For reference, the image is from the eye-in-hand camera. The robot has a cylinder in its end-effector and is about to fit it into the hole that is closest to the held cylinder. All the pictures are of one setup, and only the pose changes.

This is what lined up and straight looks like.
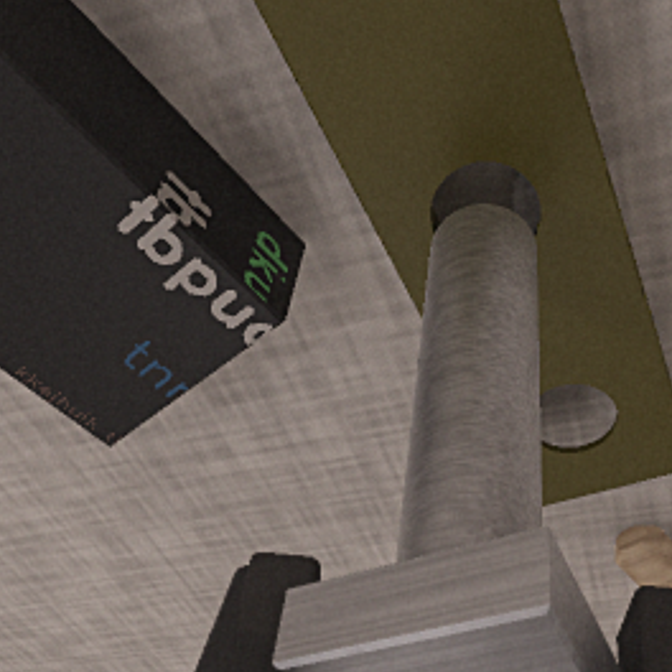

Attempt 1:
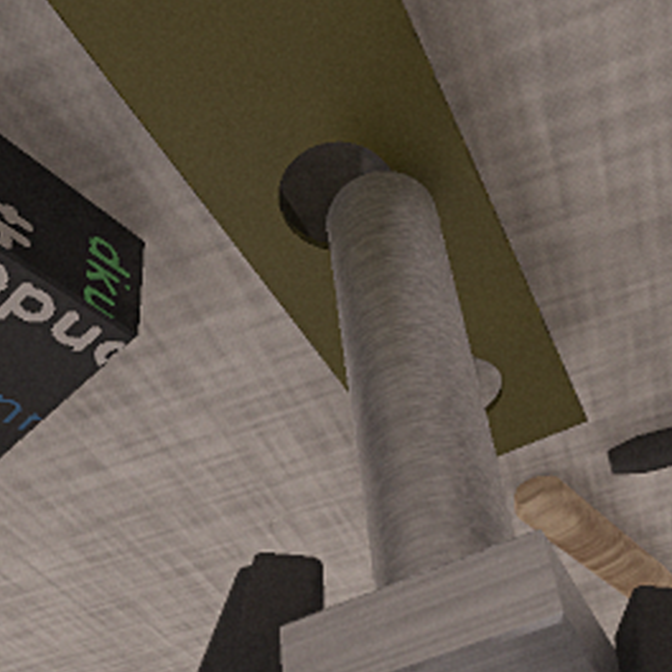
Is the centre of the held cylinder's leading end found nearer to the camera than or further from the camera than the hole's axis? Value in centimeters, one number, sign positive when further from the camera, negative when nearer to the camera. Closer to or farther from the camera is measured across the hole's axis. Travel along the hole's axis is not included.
+0.1
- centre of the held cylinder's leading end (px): [382, 223]
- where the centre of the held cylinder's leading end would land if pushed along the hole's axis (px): [379, 203]

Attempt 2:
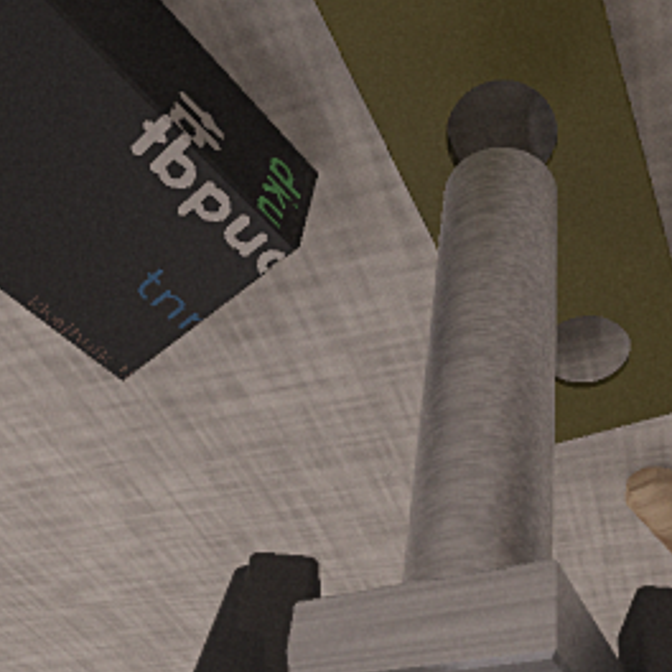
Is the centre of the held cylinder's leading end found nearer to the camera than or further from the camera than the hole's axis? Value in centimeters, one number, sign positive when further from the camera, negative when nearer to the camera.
-0.2
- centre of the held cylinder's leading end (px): [500, 199]
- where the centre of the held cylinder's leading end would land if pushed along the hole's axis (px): [503, 127]
